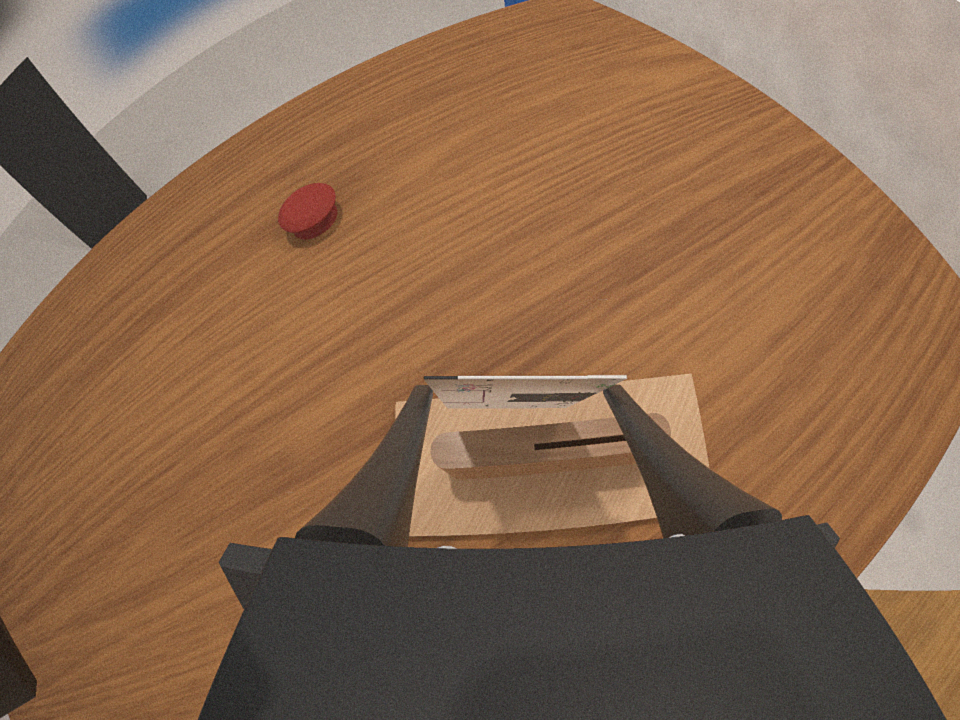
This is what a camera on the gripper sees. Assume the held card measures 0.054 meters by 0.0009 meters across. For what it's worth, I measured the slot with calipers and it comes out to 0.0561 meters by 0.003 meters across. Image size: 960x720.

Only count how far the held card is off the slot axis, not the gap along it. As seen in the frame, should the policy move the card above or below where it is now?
Below
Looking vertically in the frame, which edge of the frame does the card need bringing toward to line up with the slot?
The bottom edge
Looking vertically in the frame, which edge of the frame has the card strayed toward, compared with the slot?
The top edge
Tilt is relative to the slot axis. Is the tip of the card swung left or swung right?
It's swung left.
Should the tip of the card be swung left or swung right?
It should be swung right.
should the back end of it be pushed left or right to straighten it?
left
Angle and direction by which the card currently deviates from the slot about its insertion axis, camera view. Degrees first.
3° clockwise
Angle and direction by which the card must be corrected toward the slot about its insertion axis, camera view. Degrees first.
3° counterclockwise
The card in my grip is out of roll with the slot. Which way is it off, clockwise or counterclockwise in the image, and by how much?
Clockwise, by 3°.
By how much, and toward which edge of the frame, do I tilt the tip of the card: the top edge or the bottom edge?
12° toward the bottom edge
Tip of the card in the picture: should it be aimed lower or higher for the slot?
lower
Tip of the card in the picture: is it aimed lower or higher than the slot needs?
higher
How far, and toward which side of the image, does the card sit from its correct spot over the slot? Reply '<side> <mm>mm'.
left 39.1mm
